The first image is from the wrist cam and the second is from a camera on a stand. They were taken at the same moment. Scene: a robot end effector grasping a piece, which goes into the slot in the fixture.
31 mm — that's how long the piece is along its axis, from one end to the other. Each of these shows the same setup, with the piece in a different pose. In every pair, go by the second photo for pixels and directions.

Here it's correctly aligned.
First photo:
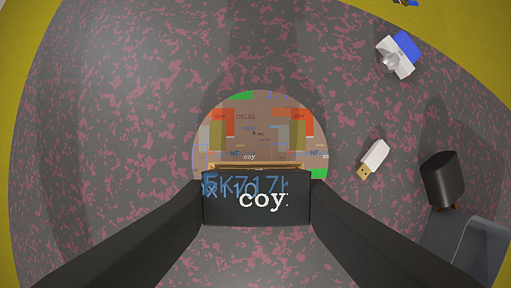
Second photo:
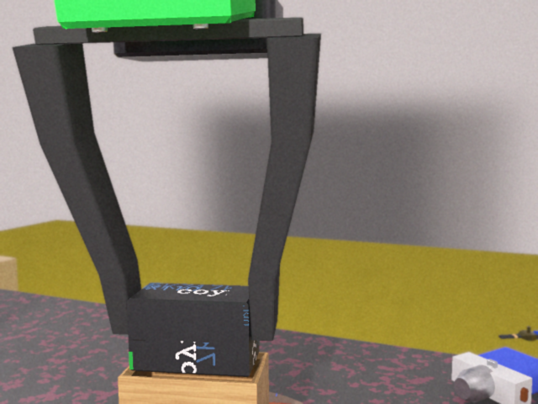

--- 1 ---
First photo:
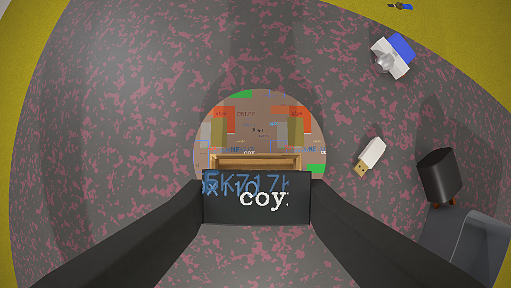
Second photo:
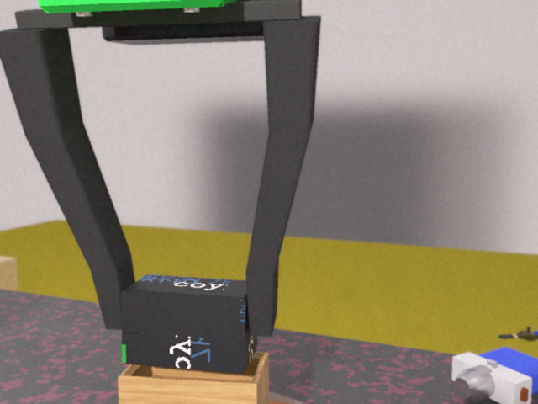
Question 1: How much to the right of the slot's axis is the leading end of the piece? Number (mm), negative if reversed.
-2.0
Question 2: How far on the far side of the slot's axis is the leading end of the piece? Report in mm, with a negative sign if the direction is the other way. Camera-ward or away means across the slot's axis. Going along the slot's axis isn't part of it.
-6.0
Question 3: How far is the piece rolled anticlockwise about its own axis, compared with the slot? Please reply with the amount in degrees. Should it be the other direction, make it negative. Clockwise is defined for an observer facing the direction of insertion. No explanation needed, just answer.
-1
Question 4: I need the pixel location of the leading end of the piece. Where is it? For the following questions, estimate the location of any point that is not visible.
(192, 357)
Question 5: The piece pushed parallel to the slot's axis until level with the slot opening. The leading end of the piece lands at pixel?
(192, 369)

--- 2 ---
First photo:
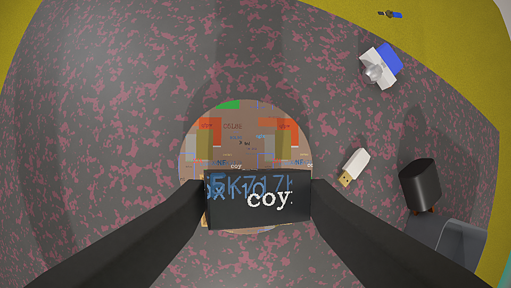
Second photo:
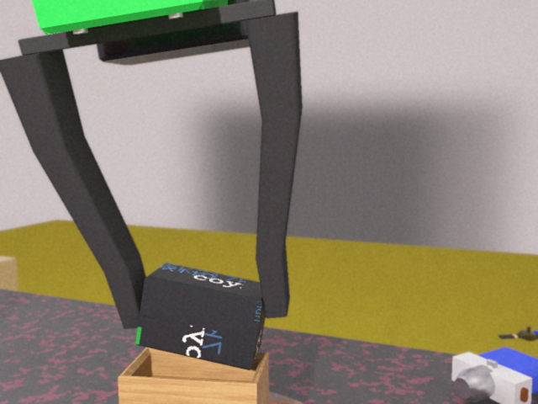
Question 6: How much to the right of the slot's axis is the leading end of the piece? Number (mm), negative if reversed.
1.5
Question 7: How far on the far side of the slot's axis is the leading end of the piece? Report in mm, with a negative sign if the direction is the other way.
7.0
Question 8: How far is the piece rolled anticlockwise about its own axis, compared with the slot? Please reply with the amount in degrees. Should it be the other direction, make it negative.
0
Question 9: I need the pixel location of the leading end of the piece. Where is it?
(200, 347)
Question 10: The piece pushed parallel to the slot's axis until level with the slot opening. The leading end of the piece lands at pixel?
(200, 357)

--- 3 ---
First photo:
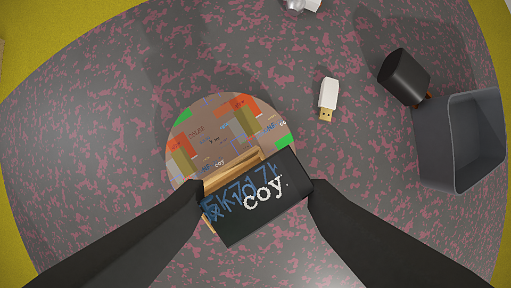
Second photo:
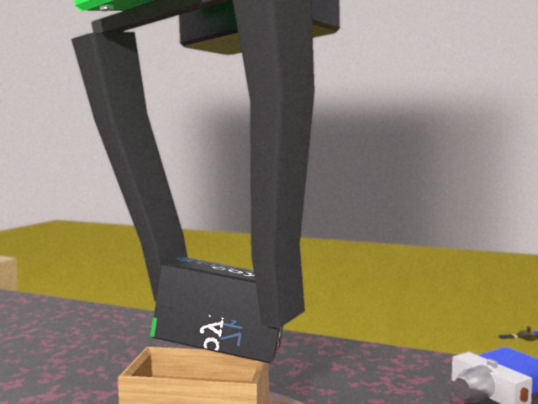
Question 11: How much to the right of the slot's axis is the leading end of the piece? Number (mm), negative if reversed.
8.8
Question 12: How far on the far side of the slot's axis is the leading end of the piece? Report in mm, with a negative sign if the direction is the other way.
-5.8
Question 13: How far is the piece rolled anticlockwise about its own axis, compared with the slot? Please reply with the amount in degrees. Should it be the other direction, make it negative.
-1
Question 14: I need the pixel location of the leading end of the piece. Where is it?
(217, 343)
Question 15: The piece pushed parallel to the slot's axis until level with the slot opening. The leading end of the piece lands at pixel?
(217, 368)

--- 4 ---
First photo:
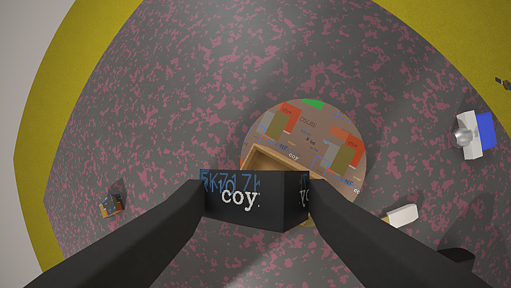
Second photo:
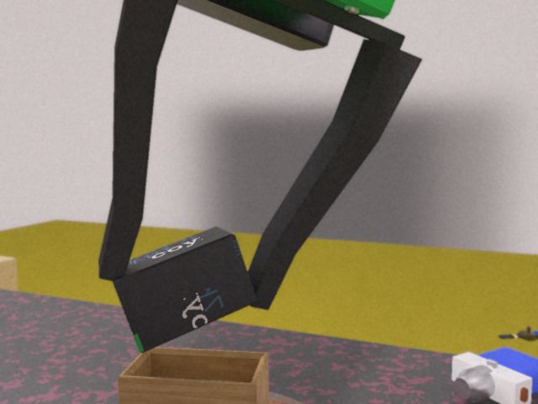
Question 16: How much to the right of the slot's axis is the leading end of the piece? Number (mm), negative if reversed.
-0.7
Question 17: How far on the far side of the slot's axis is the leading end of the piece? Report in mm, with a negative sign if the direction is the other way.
-3.2
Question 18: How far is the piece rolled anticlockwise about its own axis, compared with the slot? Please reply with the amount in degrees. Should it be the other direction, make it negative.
29
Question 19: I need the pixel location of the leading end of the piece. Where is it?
(194, 318)
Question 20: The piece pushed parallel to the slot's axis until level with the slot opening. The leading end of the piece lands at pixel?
(195, 366)

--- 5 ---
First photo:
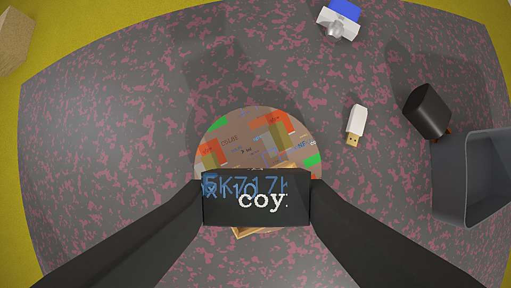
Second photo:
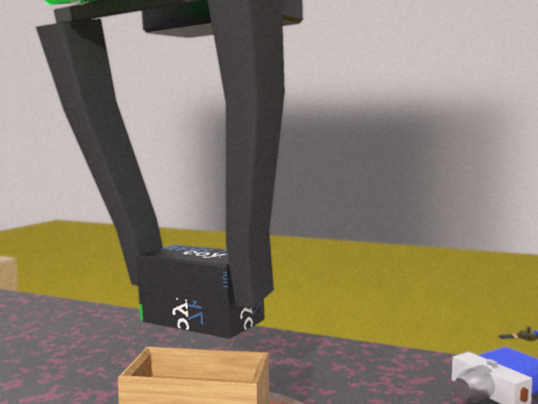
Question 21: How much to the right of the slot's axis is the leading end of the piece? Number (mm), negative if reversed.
2.7
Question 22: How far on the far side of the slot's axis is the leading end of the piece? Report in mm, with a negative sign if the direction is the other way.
11.5
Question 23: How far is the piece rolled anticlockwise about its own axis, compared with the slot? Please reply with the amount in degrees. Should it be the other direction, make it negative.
-24
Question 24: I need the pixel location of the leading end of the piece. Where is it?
(202, 321)
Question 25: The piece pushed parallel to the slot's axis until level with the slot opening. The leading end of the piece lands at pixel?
(202, 353)
